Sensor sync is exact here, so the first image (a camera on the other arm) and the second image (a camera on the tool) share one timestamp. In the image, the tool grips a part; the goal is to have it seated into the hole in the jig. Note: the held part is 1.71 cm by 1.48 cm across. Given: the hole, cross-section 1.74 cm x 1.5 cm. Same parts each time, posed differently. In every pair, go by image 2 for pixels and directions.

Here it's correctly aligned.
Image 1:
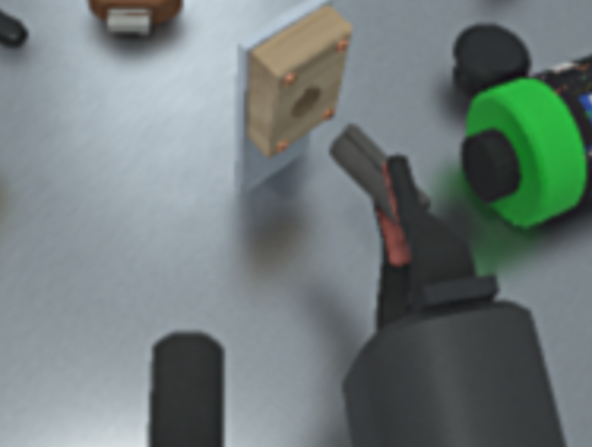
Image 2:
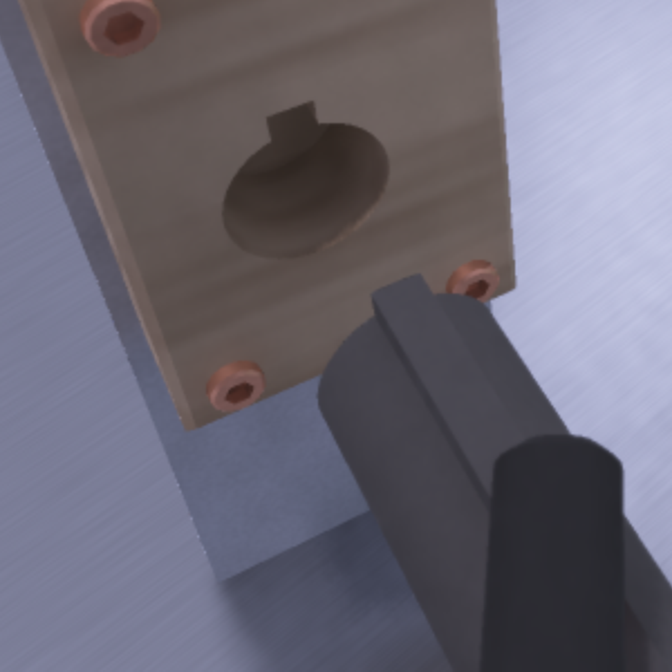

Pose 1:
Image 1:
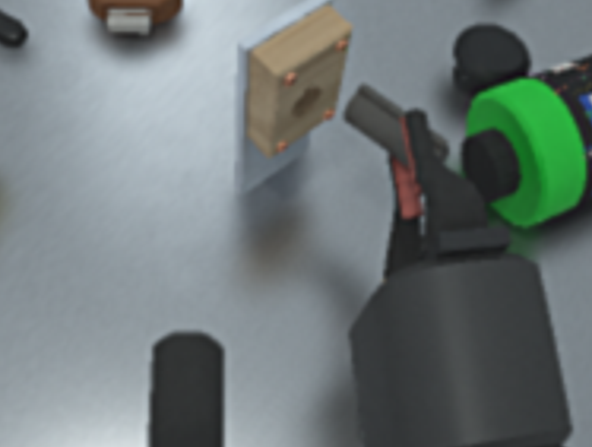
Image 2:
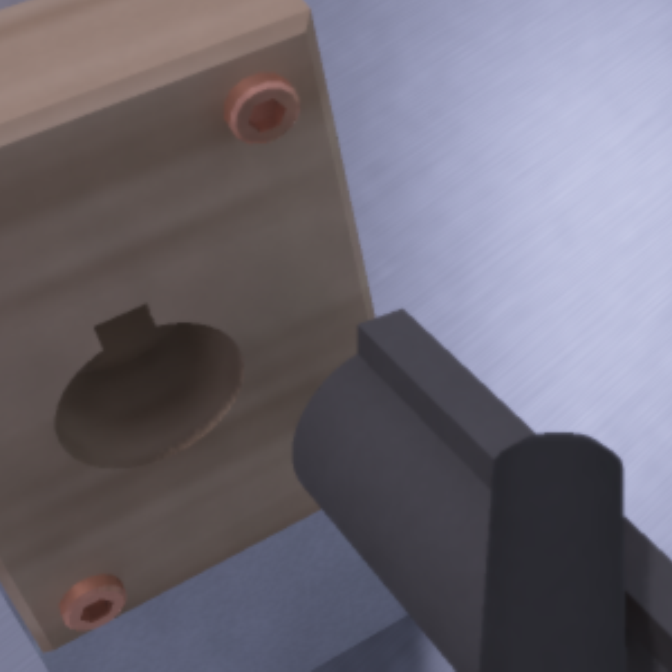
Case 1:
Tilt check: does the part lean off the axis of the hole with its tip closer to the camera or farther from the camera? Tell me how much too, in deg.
6 degrees farther
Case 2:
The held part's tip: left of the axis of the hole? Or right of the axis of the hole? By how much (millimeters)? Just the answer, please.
13.7 mm right
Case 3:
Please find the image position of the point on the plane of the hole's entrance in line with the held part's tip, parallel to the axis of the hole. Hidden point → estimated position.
(311, 317)

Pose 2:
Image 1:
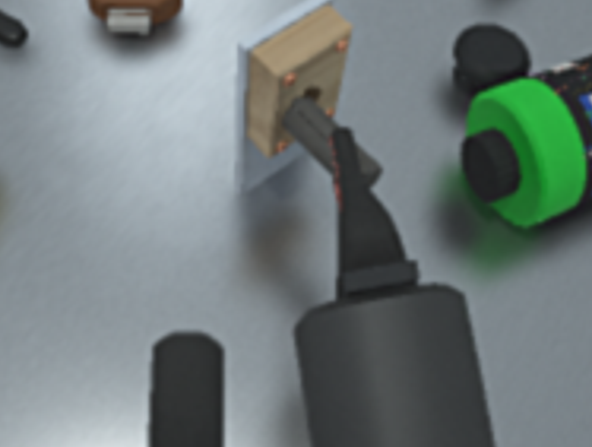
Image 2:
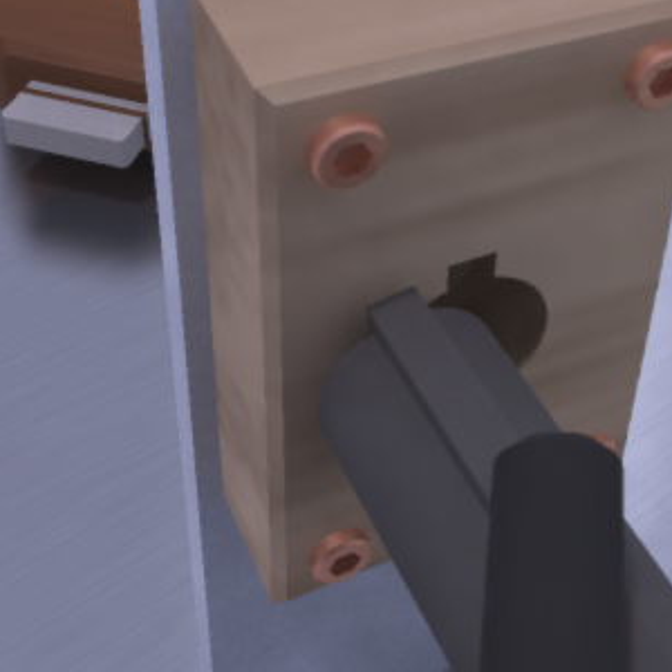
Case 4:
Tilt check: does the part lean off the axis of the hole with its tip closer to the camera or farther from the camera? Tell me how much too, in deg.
2 degrees farther
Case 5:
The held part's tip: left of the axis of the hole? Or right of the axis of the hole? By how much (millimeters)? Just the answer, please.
5.0 mm left
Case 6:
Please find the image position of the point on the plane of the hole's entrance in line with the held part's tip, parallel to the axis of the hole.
(401, 372)

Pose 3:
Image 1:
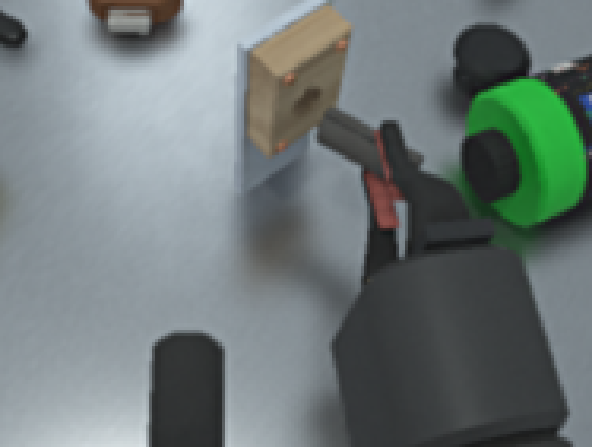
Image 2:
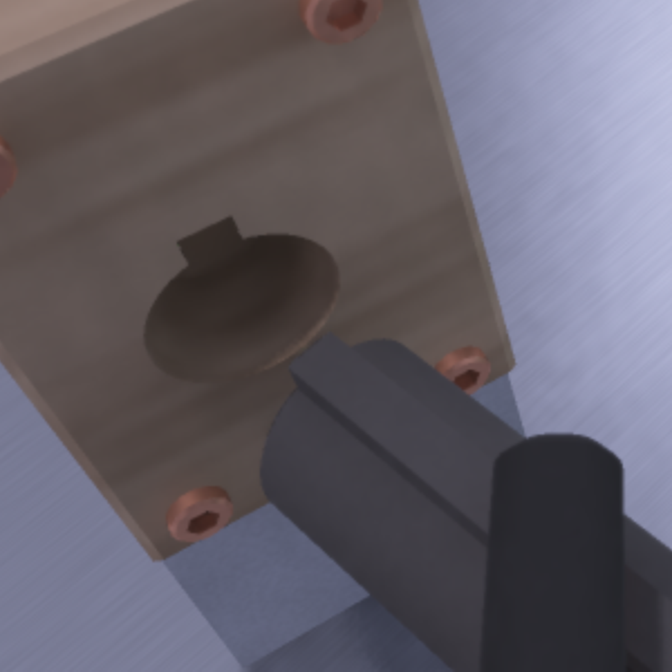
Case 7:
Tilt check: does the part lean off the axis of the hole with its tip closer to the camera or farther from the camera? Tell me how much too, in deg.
1 degree farther
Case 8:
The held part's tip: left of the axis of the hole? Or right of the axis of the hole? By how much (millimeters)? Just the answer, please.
2.2 mm right
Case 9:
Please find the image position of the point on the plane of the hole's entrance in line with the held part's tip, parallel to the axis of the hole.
(295, 342)

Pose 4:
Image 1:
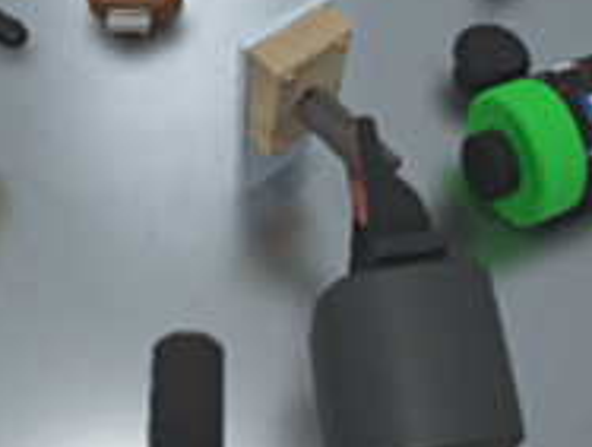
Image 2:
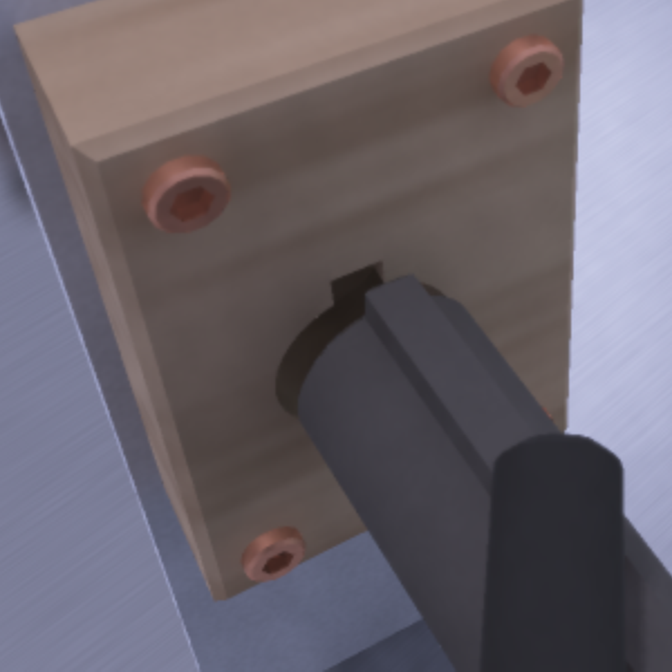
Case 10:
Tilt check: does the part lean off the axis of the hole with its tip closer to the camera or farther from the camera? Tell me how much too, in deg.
2 degrees closer
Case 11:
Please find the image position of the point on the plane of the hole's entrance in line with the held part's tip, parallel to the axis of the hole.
(366, 335)

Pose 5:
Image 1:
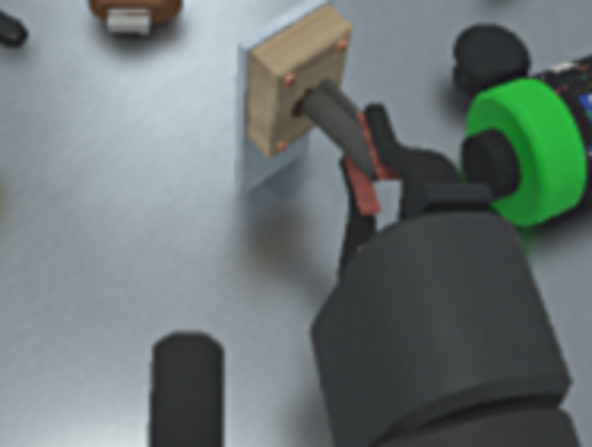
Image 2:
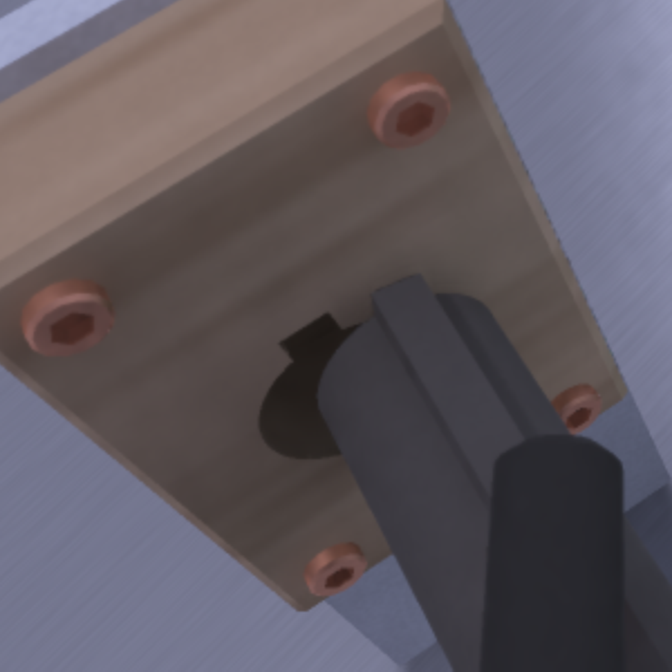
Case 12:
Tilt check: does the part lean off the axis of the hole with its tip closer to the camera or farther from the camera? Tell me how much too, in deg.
0 degrees
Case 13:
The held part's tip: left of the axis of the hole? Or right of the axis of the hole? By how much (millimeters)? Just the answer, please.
4.5 mm right
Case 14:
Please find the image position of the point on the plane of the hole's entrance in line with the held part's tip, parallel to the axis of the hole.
(403, 356)
